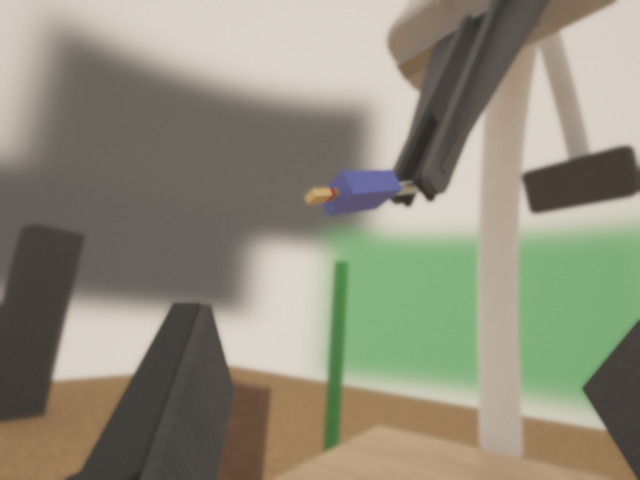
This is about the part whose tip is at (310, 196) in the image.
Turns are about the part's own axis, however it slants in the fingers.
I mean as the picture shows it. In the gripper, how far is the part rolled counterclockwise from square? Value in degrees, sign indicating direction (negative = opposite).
18

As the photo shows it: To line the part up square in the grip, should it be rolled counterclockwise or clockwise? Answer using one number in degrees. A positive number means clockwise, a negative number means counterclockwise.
18
